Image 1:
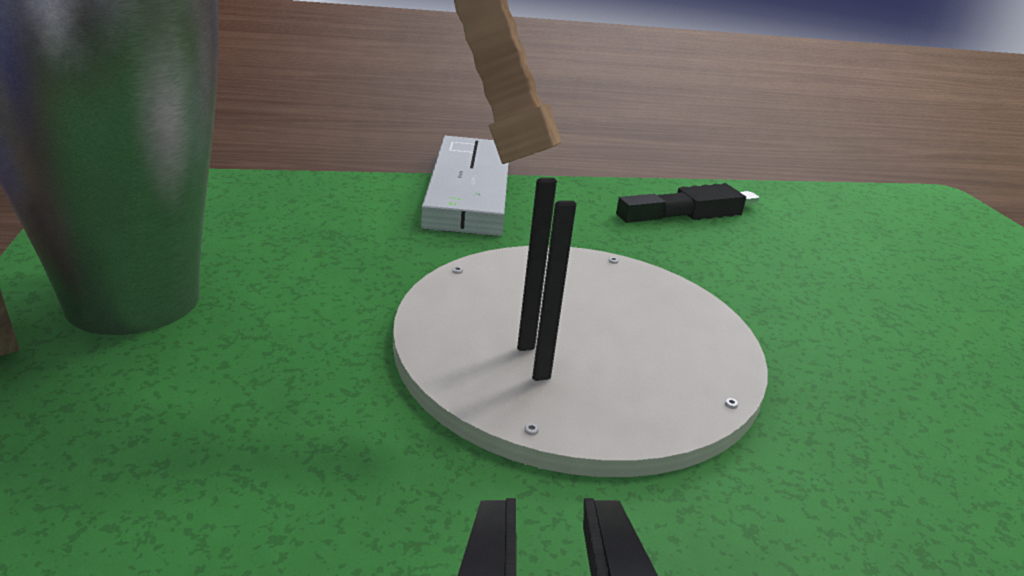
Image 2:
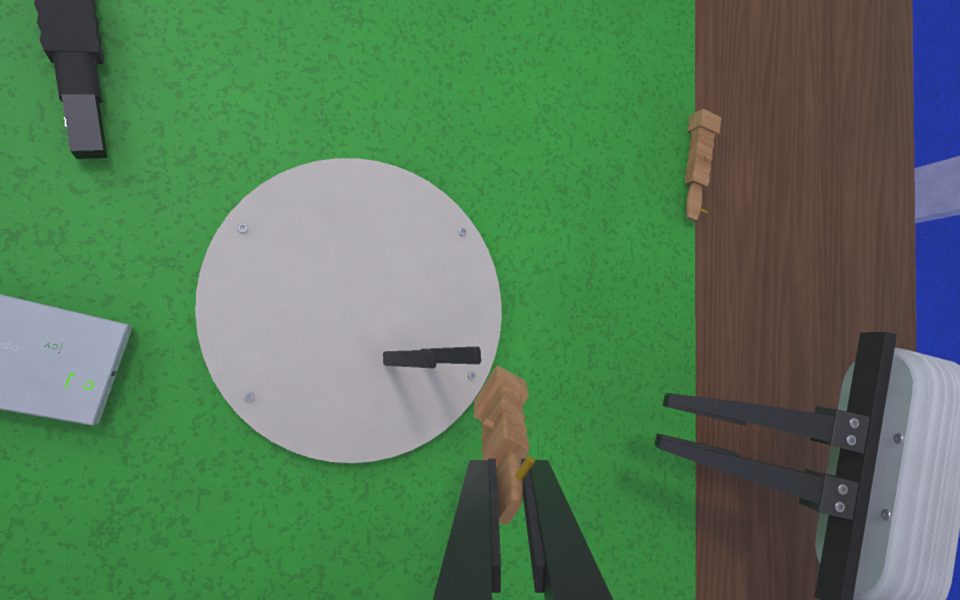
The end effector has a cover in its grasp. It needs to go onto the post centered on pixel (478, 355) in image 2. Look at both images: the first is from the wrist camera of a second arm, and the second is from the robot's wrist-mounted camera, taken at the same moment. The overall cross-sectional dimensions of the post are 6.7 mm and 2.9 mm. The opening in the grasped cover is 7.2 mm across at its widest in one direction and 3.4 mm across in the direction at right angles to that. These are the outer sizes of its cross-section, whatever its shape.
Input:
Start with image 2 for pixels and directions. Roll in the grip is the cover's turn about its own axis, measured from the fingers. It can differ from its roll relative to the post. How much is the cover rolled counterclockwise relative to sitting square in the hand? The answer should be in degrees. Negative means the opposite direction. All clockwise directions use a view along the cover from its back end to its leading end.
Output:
-30

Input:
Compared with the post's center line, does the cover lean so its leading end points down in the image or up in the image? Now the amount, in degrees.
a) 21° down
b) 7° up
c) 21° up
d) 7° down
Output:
c

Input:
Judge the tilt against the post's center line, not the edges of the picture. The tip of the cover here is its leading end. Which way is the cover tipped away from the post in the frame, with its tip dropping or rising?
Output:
rising

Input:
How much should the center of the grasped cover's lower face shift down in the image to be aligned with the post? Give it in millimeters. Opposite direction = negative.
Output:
-12.2

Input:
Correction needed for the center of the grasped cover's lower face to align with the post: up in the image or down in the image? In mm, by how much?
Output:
Up, 12.2 mm

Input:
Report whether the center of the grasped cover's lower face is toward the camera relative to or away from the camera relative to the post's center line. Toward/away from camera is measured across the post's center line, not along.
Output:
Away

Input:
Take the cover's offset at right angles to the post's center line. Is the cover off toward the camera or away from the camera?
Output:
away from the camera

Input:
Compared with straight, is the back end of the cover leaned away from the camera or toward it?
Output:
Toward the camera

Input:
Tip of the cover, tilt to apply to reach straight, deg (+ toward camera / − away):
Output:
23°

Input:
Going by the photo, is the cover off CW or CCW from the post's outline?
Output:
It's off 30° CW.
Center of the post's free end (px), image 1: (566, 201)
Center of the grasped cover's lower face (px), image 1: (532, 153)
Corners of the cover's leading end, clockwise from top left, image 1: (501, 165), (512, 159), (562, 142), (553, 147)
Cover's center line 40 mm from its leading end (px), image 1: (483, 11)
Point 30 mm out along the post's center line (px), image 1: (580, 101)
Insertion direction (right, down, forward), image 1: [-0.09, 0.86, 0.50]
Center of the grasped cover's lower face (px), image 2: (499, 391)
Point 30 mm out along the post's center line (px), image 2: (516, 355)
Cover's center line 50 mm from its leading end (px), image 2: (506, 469)
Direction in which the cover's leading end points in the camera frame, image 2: [0.00, -0.24, 0.97]
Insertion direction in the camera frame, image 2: [-0.40, 0.09, 0.91]
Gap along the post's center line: 15.3 mm
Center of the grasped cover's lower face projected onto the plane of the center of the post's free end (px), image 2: (481, 389)
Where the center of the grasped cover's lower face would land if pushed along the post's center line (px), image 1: (526, 203)

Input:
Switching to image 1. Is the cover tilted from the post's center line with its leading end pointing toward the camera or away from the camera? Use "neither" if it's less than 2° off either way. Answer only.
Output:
Toward

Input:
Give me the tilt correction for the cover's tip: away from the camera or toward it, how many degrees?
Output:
Away from the camera, 17°
